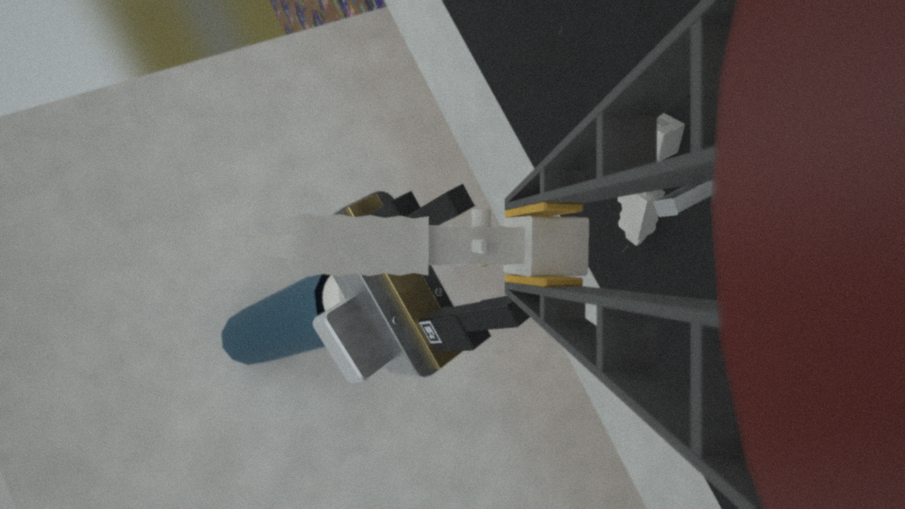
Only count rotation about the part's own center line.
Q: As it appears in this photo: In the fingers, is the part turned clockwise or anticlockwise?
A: clockwise
